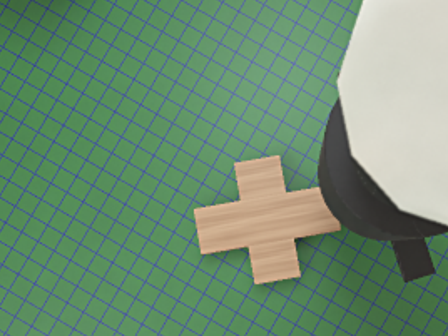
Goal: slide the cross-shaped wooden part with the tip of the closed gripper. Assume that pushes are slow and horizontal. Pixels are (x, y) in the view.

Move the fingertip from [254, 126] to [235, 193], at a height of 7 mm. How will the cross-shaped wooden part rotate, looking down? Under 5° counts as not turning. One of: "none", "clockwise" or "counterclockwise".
counterclockwise
